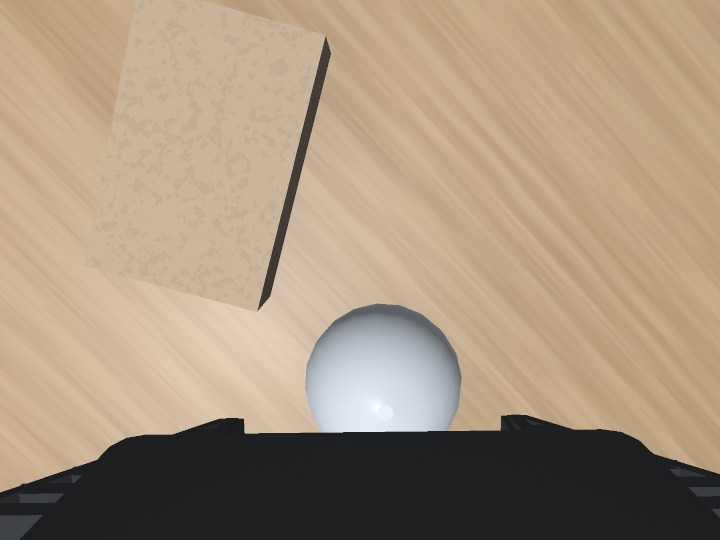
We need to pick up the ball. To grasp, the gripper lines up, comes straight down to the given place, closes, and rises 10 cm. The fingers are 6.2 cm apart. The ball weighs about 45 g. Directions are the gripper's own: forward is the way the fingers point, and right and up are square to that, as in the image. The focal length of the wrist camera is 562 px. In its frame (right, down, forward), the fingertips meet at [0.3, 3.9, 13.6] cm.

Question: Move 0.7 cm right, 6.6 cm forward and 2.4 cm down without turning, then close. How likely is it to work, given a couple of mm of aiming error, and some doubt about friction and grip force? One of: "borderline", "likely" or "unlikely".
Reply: borderline
